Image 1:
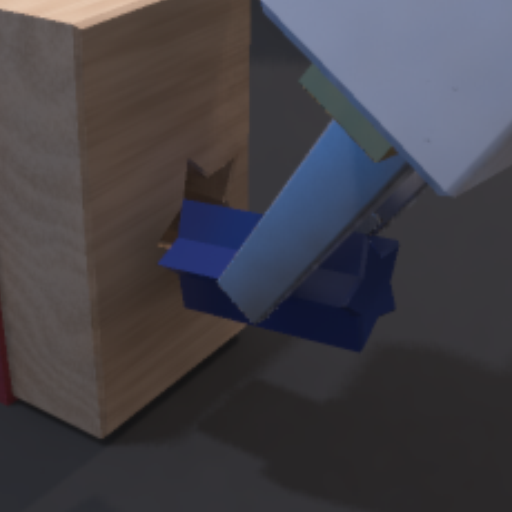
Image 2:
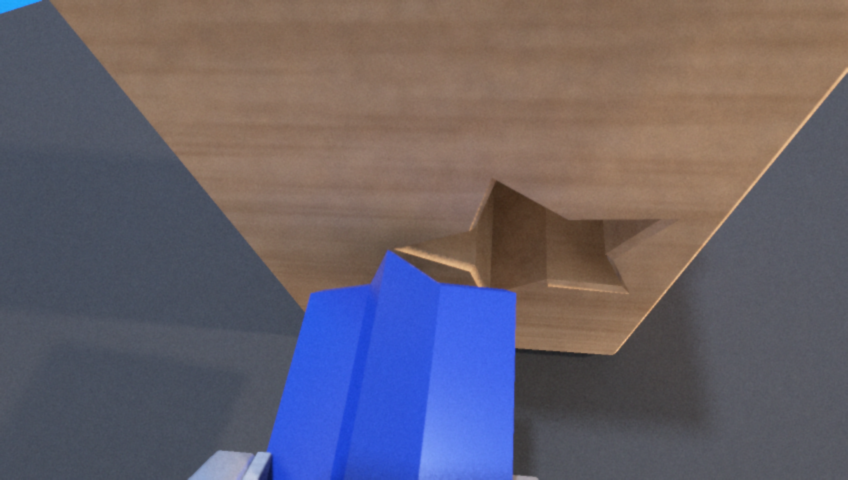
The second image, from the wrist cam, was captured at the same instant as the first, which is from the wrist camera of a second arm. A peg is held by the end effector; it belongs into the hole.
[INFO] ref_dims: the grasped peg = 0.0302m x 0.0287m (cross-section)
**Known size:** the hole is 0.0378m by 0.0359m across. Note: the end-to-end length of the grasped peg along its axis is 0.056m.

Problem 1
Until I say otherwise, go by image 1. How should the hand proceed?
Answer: Tilt the peg's rear end 5° down in the image and 4° away from the camera, pivoting on its tip. Turn it 10° counterclockwise, as seen from its rear end. Shift the peg 9.7 mm up in the image and 14.0 mm away from the camera. Then slide it straight in.
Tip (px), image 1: (192, 249)
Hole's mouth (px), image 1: (203, 215)
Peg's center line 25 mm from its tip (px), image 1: (269, 266)
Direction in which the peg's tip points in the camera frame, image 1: [-0.84, -0.17, 0.52]
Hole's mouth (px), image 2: (532, 255)
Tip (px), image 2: (416, 304)
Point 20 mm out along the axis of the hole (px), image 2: (532, 388)
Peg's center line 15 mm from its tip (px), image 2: (402, 404)
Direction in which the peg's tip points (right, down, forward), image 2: [0.12, -0.81, 0.58]
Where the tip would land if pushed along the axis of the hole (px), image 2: (422, 251)
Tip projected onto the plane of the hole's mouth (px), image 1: (166, 240)
